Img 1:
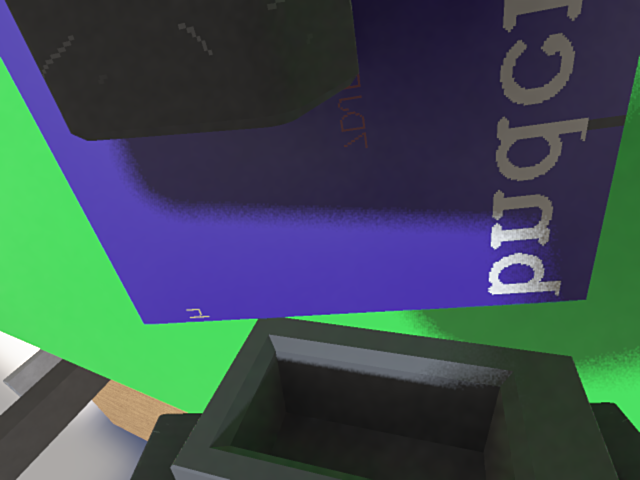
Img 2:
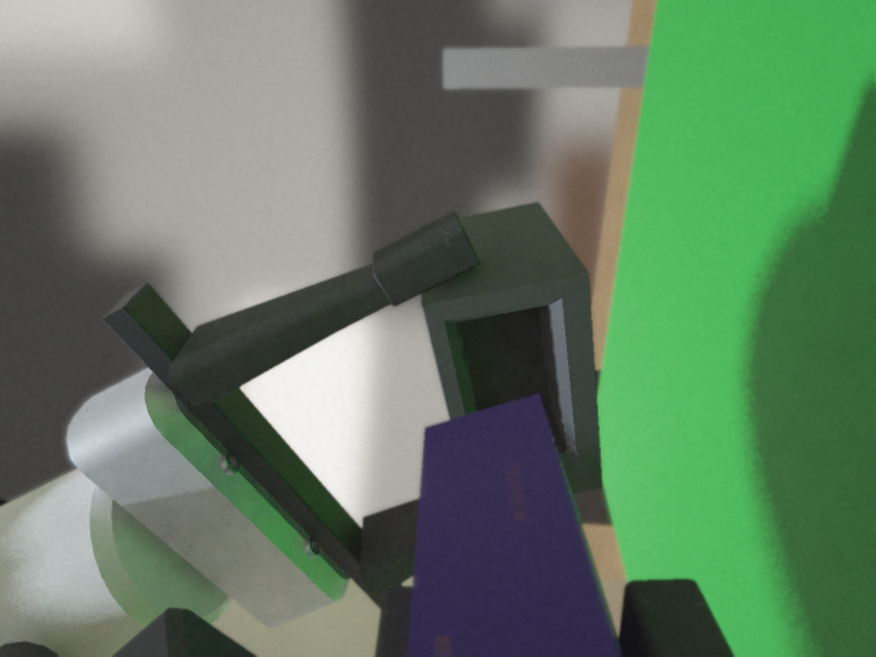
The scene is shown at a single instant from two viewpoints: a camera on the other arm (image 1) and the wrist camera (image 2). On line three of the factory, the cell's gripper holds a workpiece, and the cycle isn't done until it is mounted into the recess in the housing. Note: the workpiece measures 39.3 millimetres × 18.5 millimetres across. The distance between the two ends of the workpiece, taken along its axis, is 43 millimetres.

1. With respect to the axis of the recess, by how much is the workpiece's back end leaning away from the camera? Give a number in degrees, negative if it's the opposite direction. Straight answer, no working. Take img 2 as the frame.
-6
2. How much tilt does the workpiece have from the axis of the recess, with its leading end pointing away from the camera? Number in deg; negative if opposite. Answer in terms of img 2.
6
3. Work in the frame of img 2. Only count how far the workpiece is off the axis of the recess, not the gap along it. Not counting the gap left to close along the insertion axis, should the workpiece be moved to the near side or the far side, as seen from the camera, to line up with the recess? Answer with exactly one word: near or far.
far
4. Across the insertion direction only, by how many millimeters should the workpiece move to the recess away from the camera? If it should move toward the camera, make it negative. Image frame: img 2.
+2.2 mm
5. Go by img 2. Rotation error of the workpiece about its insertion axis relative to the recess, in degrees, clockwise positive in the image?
-8
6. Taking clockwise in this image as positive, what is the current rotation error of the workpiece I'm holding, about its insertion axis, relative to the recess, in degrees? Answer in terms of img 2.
-8°
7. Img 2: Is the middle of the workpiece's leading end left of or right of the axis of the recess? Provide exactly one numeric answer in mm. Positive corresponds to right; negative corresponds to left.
-4.5
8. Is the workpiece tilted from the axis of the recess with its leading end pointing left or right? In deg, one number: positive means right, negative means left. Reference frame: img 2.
1
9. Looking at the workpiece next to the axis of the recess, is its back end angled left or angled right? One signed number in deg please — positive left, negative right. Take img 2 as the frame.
1
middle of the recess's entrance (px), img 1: [371, 406]
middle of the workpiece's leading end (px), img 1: [347, 261]
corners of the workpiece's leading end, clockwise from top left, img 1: [215, 238], [507, 209], [571, 301], [156, 324]
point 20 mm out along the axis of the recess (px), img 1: [371, 309]
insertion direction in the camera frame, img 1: [0.07, 0.86, 0.50]
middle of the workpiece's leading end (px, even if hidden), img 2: [516, 502]
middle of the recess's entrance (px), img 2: [516, 397]
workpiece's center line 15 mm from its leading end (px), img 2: [529, 576]
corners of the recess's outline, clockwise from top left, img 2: [455, 327], [552, 308], [568, 457], [486, 471]
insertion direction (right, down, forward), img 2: [-0.03, -0.49, 0.87]
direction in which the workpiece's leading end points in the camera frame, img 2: [0.02, -0.40, 0.92]
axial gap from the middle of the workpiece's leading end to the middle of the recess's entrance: 30.3 mm
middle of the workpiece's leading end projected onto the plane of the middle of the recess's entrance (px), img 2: [494, 394]
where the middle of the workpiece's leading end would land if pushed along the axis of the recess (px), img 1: [353, 430]
